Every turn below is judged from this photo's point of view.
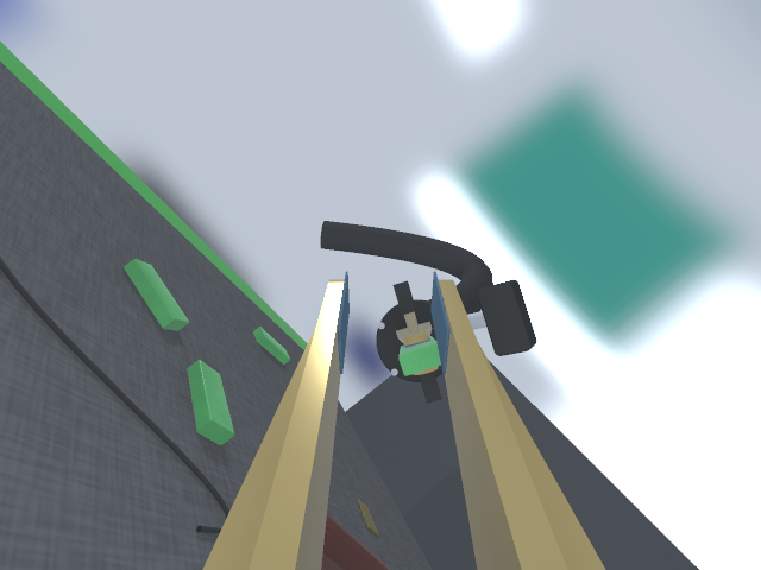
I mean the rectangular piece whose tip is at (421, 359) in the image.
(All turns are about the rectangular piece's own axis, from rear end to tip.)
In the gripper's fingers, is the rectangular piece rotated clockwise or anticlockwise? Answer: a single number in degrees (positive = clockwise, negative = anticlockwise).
-3
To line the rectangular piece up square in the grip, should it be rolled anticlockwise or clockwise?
clockwise
